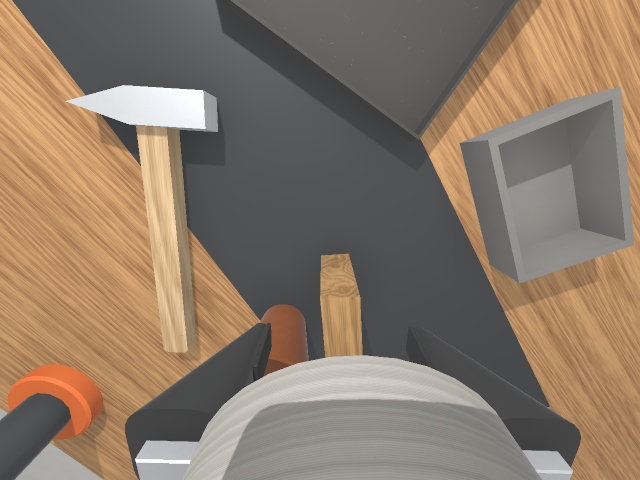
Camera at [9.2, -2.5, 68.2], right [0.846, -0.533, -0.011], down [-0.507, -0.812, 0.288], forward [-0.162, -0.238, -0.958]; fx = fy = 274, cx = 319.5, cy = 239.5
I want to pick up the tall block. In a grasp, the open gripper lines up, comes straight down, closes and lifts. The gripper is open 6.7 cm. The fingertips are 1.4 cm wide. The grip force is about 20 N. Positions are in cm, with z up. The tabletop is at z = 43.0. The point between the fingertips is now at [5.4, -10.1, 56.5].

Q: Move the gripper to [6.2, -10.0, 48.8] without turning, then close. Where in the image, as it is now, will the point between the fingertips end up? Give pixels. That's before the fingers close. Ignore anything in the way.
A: [342, 266]

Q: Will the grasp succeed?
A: No.
